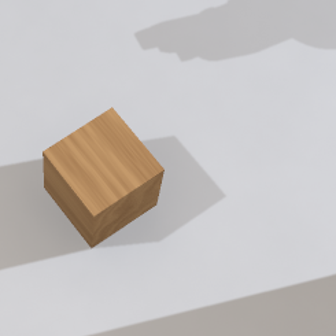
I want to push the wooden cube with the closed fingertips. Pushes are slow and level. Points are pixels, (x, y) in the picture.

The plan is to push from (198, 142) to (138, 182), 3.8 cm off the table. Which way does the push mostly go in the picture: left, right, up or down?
left

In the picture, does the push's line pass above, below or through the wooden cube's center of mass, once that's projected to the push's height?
Below it

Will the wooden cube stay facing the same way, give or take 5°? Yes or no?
No
